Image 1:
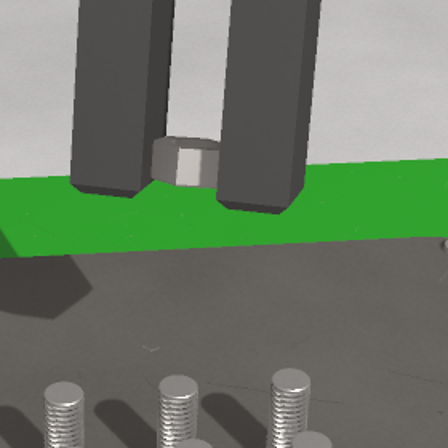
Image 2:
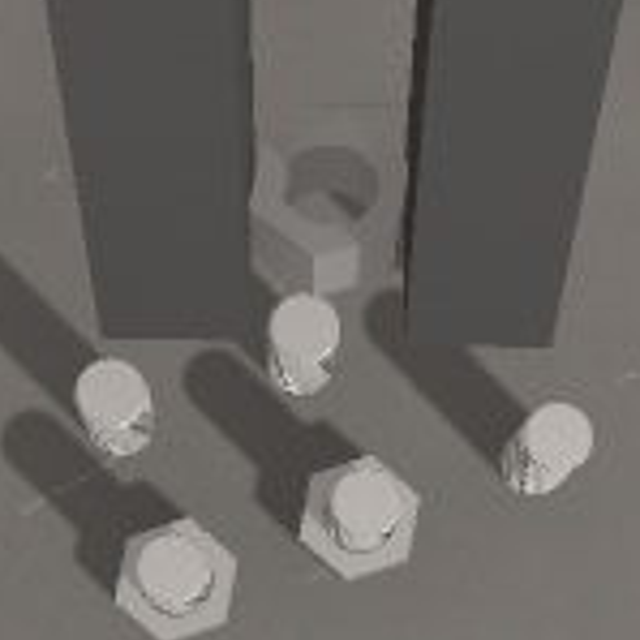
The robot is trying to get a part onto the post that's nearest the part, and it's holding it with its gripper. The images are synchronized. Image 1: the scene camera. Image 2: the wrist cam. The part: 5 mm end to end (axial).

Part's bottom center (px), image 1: (190, 181)
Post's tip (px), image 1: (178, 385)
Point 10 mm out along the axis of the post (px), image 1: (180, 329)
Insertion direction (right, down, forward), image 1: [-0.03, 0.79, 0.61]
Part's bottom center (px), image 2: (327, 230)
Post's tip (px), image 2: (304, 327)
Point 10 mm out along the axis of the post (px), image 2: (308, 301)
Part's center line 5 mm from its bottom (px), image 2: (330, 186)
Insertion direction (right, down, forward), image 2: [-0.04, 0.08, 1.00]
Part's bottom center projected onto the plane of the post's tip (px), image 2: (312, 332)
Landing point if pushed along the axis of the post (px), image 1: (182, 388)
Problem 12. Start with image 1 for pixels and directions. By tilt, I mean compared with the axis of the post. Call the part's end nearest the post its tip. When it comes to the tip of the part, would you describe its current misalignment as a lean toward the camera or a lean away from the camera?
Toward
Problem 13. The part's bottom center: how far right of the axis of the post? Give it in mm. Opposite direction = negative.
0.6
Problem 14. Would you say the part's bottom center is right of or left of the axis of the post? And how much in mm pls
0.6 mm right
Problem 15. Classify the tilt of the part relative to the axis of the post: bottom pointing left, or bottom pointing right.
Left
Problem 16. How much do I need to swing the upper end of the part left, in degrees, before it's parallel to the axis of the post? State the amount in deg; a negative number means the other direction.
3
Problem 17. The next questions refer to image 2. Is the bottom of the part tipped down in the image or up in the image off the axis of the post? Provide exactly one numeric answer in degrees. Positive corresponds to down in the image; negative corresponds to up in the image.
20
